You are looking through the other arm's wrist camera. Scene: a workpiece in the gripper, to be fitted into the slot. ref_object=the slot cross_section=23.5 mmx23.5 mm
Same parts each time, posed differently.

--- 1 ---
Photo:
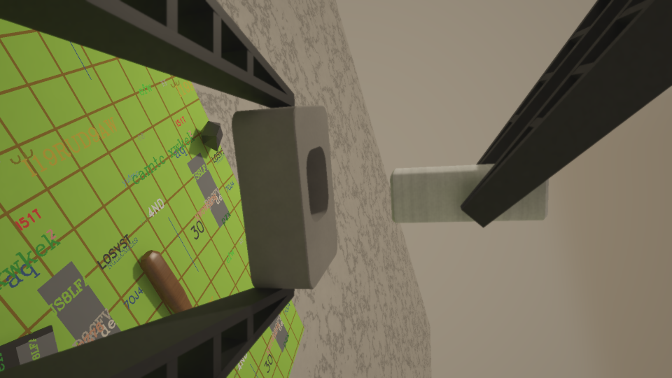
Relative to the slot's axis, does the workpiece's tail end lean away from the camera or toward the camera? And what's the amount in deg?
1° away
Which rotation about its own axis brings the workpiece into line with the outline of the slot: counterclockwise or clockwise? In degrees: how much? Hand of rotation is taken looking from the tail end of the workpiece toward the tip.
0°
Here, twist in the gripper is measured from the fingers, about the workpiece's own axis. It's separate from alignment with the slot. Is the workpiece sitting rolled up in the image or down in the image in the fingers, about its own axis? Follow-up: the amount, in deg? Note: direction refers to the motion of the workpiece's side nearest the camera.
0°
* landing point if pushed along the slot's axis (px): (319, 197)
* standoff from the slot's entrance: 24.2 mm

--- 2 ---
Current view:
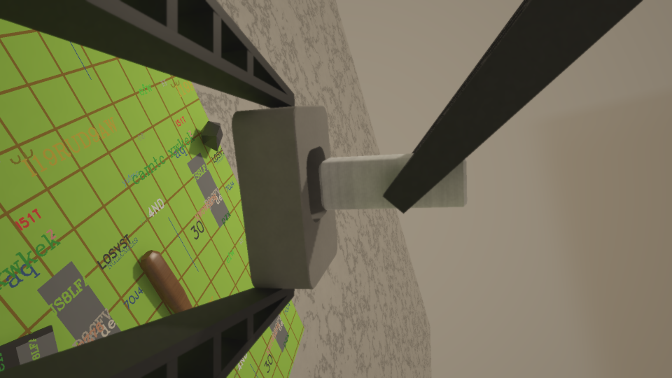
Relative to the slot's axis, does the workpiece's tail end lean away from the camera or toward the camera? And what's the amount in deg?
0°
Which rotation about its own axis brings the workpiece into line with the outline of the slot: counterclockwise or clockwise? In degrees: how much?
0°
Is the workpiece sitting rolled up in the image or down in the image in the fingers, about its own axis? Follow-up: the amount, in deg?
0°
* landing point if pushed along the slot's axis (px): (318, 183)
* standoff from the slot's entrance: 2.5 mm

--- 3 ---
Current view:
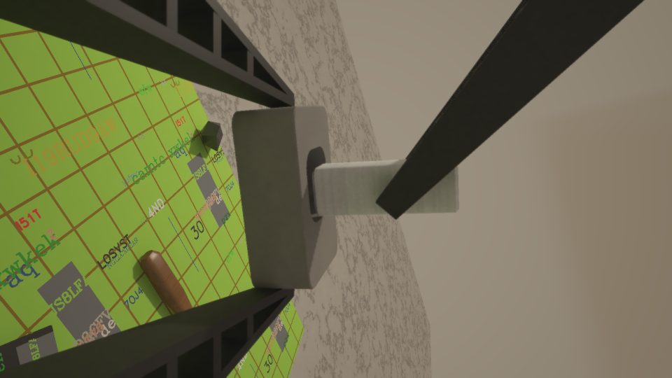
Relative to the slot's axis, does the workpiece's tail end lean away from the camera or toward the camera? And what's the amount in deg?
0°
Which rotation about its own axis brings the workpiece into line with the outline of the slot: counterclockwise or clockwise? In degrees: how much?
0°
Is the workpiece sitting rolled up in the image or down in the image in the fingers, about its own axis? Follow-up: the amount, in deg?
0°
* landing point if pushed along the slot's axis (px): (318, 189)
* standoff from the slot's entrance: 0.2 mm

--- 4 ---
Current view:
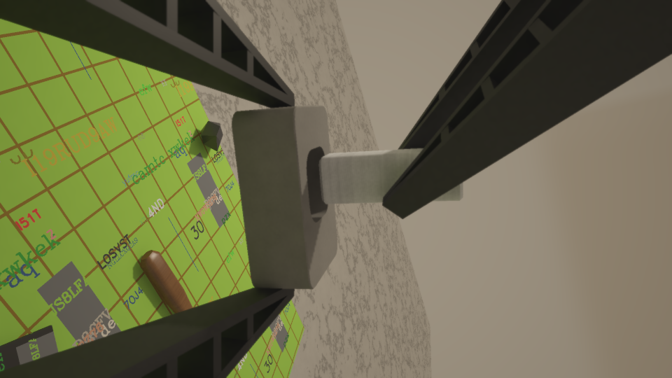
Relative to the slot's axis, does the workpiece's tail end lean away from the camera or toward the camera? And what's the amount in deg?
0°
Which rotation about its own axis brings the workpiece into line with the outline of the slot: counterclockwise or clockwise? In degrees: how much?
0°
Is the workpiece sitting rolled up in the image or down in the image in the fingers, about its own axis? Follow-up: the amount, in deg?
21° up
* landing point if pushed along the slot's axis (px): (320, 178)
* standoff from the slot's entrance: 1.6 mm

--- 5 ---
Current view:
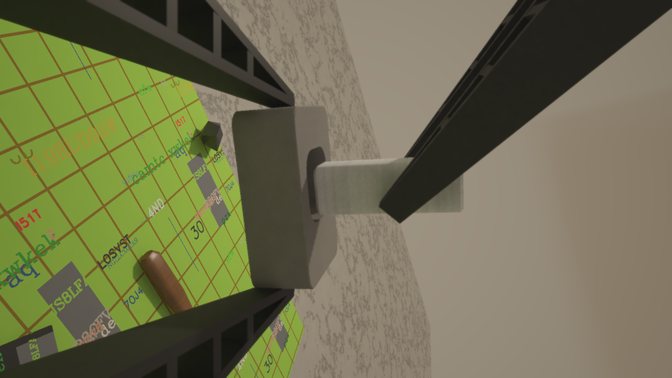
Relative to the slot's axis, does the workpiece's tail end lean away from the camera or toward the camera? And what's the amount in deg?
0°
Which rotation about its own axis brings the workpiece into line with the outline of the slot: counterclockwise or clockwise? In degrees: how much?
0°
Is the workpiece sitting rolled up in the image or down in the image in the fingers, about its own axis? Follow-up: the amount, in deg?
7° up
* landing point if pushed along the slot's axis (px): (316, 187)
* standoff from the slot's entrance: 1.4 mm

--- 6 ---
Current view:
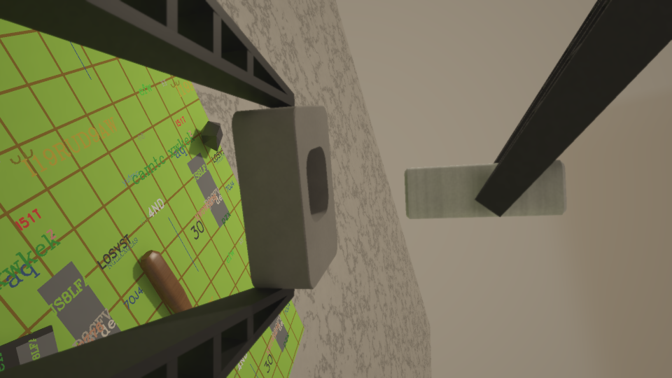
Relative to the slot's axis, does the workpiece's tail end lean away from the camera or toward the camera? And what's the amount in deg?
0°
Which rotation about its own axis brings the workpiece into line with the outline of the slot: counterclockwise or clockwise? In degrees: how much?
12° counterclockwise
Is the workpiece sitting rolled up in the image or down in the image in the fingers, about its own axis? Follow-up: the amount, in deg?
0°
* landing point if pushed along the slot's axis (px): (319, 196)
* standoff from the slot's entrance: 28.6 mm

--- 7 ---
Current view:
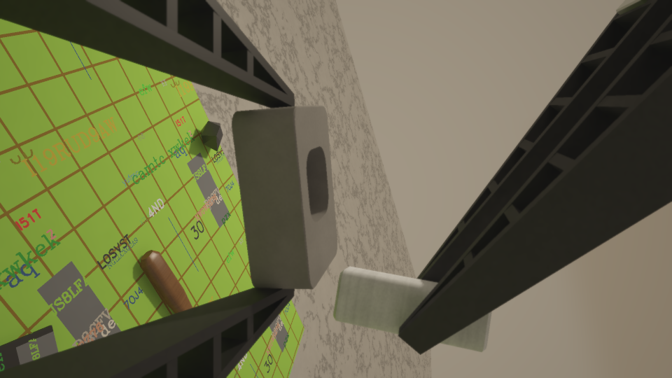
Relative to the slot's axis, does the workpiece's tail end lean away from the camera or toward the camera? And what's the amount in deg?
2° away
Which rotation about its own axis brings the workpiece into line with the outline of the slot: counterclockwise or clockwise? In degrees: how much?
16° counterclockwise
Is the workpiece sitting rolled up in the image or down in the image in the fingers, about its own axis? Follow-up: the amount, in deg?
16° up
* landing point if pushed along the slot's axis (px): (317, 291)
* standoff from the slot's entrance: 7.6 mm

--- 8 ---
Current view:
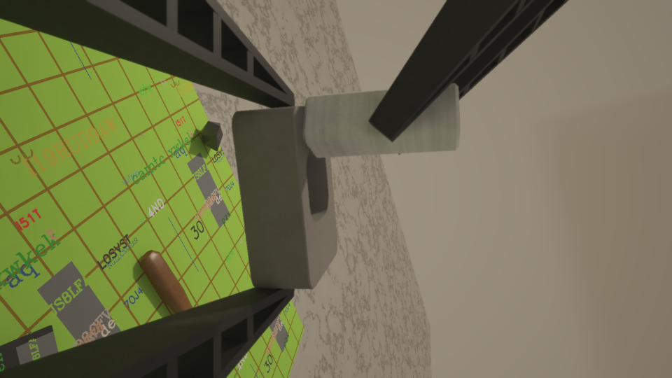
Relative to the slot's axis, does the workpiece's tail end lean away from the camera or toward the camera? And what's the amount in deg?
0°
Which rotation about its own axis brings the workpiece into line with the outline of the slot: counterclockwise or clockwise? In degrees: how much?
31° counterclockwise
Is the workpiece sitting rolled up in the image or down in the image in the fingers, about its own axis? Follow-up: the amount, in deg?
15° up
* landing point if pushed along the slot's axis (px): (308, 128)
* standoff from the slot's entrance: 0.6 mm
